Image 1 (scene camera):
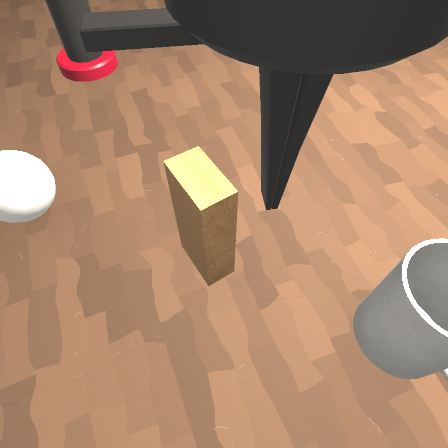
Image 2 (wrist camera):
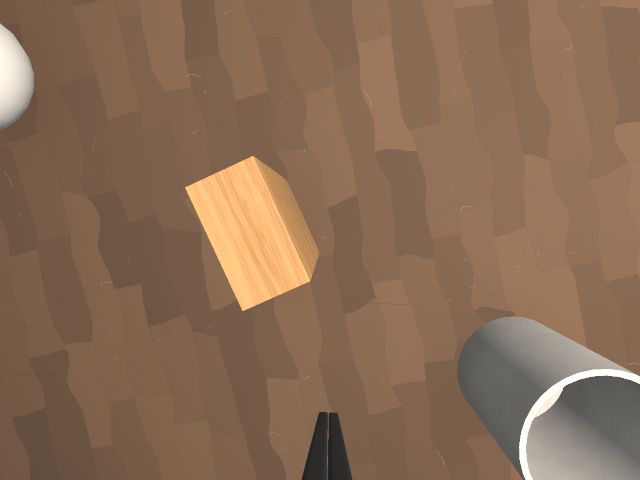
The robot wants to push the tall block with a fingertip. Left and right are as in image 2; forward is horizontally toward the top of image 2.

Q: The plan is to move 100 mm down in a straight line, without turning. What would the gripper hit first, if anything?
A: Nothing
